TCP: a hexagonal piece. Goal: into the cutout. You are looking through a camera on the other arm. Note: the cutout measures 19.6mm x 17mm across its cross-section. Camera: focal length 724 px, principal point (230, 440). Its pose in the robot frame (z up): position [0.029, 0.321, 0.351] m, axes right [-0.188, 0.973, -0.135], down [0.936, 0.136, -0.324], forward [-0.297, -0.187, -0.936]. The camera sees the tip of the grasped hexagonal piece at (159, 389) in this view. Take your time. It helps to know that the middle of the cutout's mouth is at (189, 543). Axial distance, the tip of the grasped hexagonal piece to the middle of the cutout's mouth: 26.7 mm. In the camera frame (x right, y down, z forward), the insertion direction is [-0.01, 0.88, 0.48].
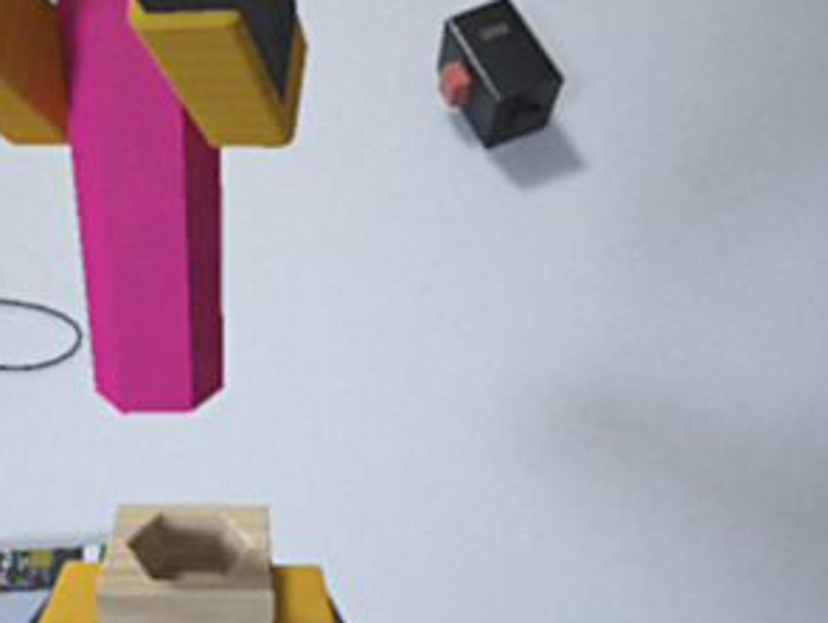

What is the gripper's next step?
Twist the hexagonal piece 2.6° clockwise, as seen from its rear end. Shift the hexagonal piece 3.6 mm to the right. Then push it straight in.
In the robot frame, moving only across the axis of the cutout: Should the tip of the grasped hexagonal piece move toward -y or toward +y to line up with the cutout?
+y
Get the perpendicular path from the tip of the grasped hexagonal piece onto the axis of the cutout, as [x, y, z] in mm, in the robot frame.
[-1.0, 3.4, -0.8]
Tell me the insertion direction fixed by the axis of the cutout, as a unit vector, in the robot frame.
[0.68, 0.02, -0.73]
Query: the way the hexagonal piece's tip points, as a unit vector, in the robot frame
[0.69, 0.04, -0.72]
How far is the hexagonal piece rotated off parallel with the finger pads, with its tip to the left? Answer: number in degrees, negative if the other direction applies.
+1.0
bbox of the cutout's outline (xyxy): [129, 512, 247, 578]
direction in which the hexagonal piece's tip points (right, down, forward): [0.01, 0.89, 0.46]
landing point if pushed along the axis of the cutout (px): (165, 544)
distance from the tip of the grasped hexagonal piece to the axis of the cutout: 3.6 mm
